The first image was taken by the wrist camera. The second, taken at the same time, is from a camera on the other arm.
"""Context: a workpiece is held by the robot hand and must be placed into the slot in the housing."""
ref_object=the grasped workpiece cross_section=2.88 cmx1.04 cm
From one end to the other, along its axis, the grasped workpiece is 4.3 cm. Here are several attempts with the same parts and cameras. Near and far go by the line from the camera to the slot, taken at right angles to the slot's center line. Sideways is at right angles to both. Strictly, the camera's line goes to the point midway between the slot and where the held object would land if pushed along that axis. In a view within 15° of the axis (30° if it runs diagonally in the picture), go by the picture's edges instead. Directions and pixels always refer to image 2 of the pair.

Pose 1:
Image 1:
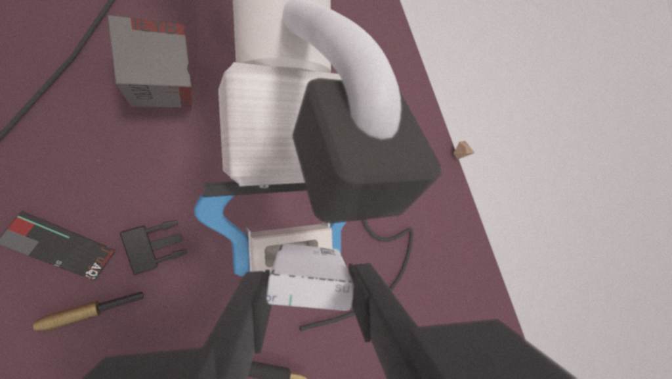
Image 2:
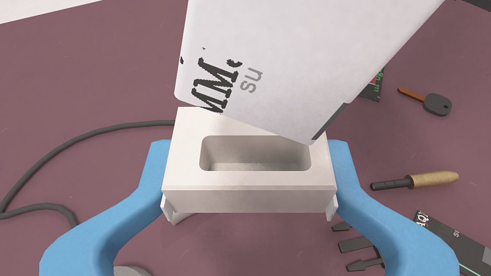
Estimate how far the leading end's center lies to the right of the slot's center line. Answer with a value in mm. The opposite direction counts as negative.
-1.4
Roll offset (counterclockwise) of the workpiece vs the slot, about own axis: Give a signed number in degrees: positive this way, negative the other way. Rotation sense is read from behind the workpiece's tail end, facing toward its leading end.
-10
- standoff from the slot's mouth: 22.4 mm

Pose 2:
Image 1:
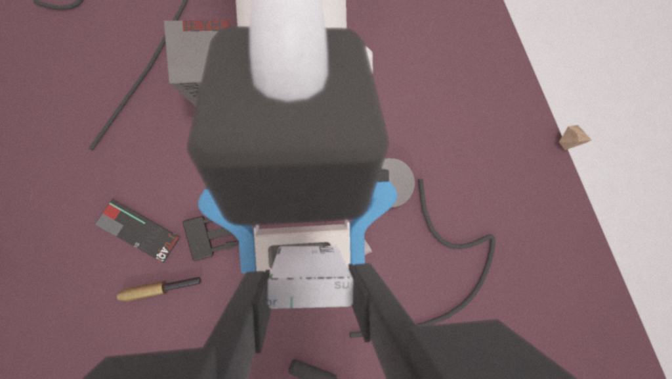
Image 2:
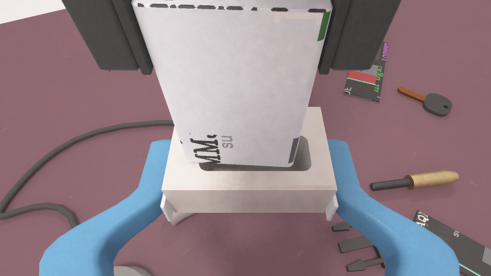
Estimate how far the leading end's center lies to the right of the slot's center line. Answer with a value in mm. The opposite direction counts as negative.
-4.0
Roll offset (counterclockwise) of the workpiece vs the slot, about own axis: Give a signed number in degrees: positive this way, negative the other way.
-3
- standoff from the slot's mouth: 0.5 mm

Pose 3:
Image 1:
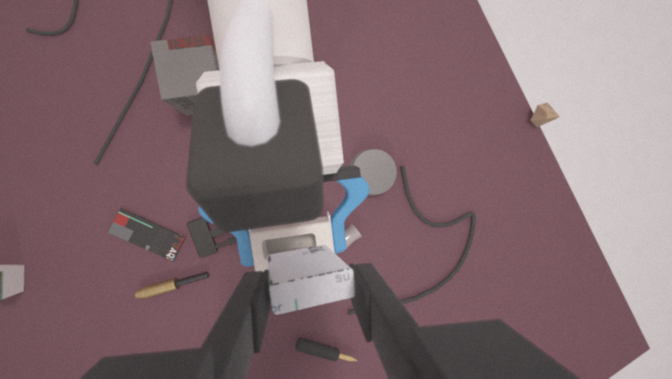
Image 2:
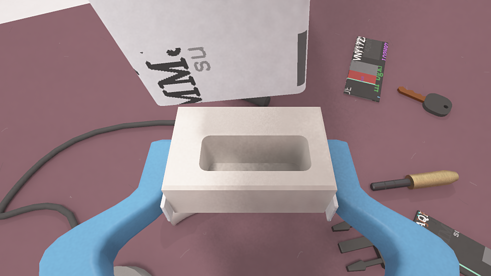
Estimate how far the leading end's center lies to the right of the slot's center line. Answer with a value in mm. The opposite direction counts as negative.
-5.5
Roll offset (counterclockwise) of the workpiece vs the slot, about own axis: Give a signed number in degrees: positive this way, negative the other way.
0
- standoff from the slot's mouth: 26.4 mm

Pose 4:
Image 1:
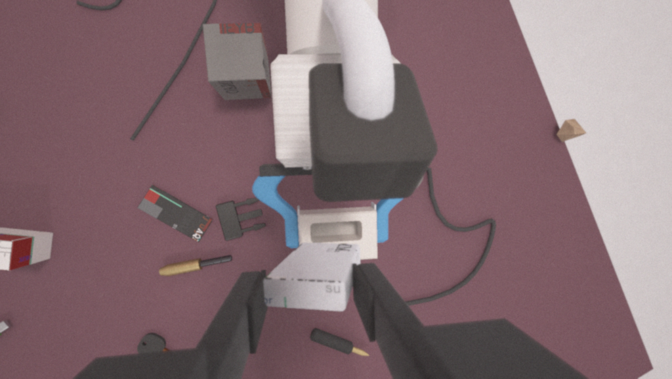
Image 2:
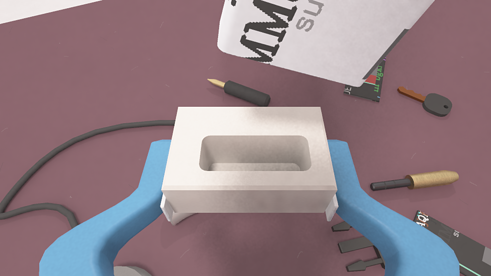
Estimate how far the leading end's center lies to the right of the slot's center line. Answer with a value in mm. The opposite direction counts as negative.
6.2
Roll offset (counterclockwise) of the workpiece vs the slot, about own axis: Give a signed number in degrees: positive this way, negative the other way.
0
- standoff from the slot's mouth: 30.2 mm

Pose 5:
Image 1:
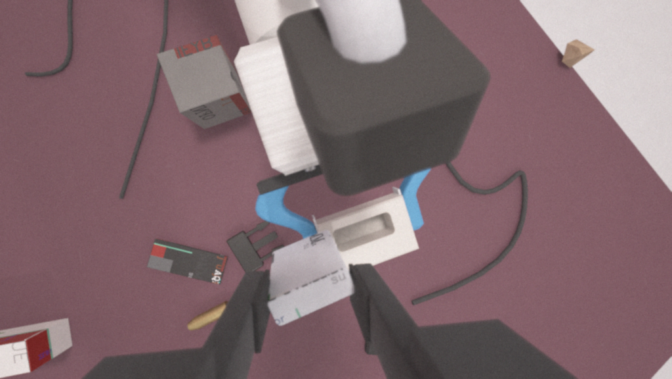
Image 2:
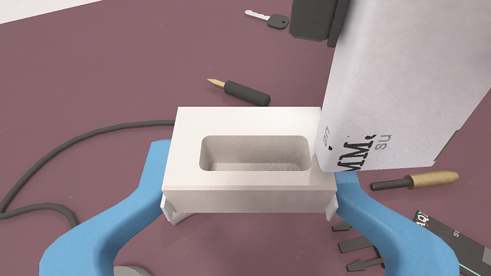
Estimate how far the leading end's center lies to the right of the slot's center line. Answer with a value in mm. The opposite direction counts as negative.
28.9
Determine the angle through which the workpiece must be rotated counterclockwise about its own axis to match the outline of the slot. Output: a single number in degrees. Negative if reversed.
-3
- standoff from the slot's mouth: 2.7 mm

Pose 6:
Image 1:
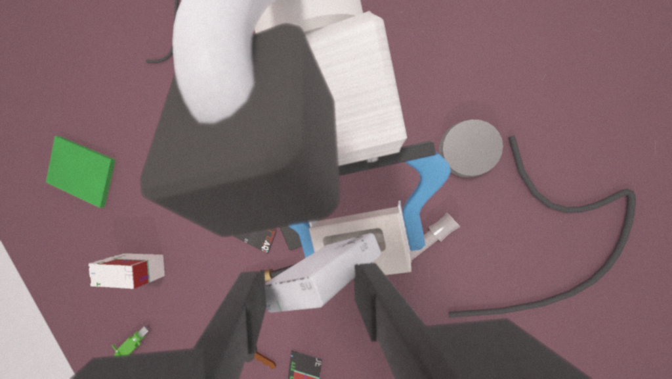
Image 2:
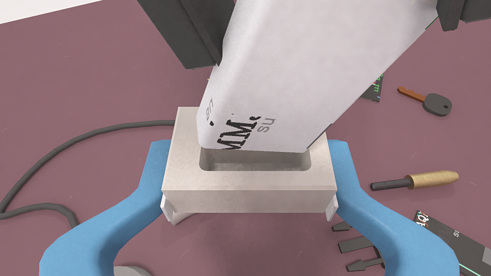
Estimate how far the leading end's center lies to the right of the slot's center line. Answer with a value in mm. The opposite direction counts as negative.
-0.5
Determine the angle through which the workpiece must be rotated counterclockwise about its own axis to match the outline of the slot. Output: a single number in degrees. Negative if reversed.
-11
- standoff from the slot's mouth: 8.0 mm
